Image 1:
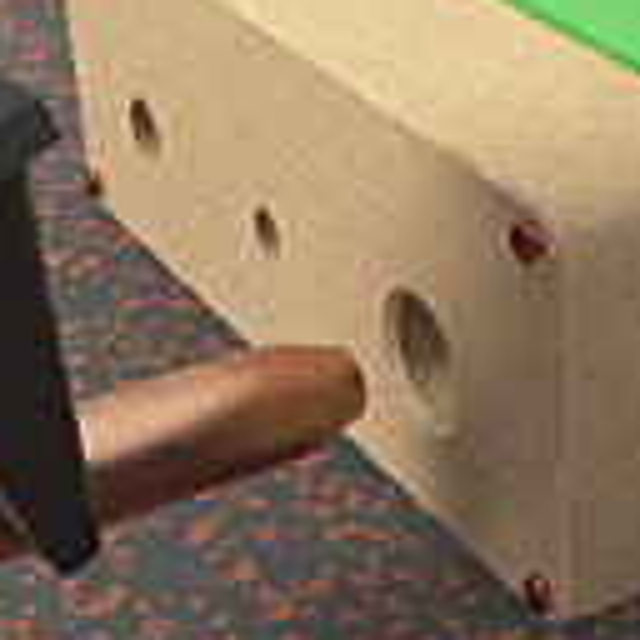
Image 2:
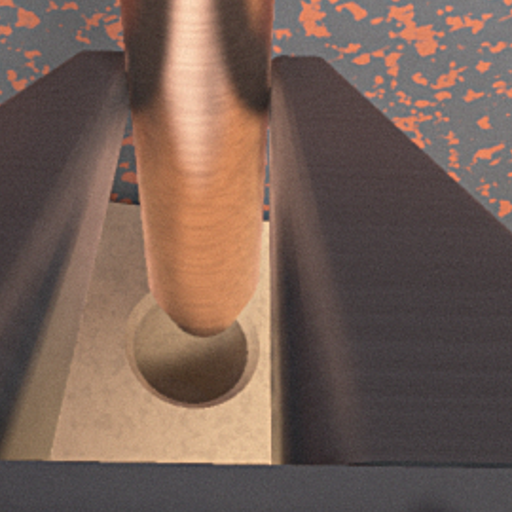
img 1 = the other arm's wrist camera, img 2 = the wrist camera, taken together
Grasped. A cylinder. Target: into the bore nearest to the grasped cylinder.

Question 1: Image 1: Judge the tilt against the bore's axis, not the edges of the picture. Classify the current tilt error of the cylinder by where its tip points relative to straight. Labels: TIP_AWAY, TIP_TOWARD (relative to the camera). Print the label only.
TIP_AWAY

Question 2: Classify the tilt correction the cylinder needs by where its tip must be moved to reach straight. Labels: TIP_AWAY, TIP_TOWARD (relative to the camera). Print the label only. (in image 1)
TIP_TOWARD

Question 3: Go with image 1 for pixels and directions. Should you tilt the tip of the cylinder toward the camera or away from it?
toward
